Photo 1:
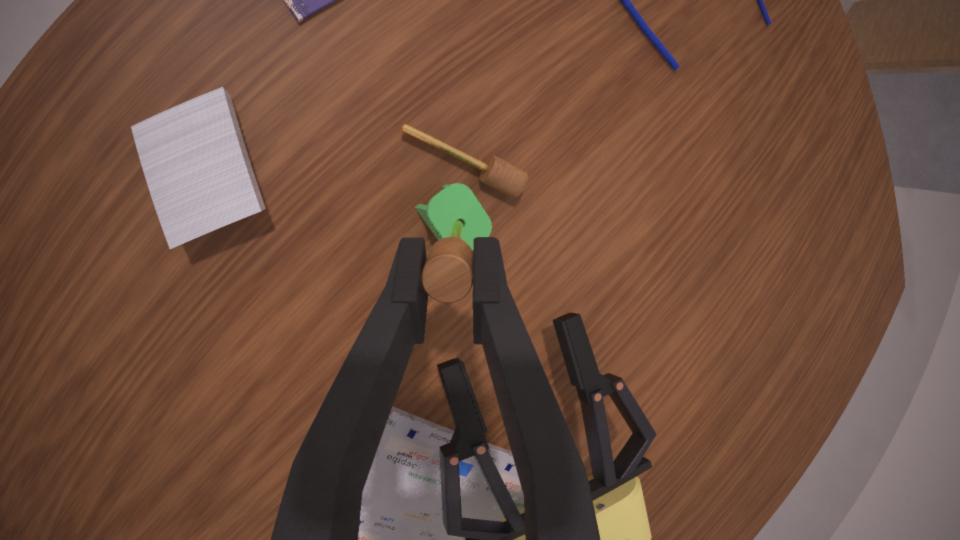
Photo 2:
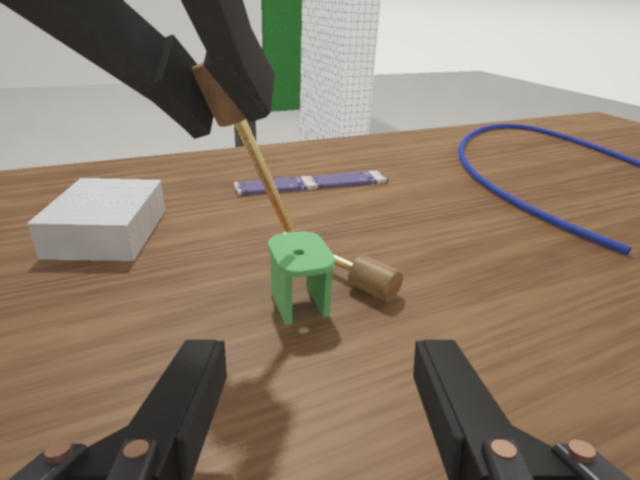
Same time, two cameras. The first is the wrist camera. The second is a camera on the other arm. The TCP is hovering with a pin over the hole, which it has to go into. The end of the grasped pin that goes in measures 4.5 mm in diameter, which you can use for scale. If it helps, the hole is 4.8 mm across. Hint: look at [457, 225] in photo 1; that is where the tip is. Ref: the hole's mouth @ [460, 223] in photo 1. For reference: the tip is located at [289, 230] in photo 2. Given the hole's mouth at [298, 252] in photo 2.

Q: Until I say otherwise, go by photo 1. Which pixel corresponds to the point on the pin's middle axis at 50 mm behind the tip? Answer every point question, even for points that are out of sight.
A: [451, 258]

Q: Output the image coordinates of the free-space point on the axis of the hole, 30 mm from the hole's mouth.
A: [483, 230]

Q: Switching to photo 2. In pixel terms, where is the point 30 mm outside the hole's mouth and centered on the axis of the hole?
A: [300, 187]

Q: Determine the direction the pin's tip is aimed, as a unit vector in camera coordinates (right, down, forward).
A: [0.34, 0.81, 0.49]

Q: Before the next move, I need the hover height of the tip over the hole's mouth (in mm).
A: 10 mm

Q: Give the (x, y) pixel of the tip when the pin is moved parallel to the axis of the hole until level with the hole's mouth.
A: [289, 249]

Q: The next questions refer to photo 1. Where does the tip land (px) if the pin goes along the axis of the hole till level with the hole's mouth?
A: [451, 223]

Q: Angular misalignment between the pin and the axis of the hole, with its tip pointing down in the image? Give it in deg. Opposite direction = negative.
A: -13

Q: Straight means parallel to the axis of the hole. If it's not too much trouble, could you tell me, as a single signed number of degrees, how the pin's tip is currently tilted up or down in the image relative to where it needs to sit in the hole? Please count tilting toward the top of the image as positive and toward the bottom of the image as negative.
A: +13°

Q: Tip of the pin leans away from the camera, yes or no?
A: Yes

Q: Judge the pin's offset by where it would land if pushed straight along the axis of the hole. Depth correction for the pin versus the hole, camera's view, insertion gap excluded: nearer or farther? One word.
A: farther

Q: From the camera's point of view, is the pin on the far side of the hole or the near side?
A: The near side
